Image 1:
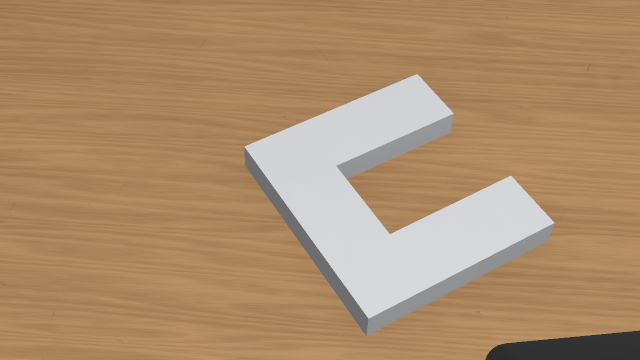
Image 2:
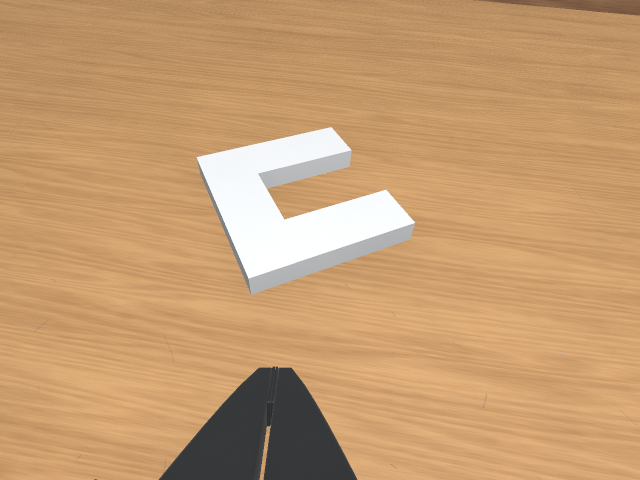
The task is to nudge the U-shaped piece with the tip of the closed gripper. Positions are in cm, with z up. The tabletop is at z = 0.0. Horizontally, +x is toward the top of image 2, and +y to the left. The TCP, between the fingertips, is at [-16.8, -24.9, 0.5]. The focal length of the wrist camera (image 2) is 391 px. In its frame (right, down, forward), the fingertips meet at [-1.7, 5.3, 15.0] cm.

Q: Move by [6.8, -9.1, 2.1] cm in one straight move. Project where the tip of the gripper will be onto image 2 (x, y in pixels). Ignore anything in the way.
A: [479, 220]

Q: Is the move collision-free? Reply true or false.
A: true

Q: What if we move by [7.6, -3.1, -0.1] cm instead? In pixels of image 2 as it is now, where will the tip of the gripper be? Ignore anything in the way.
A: [346, 236]
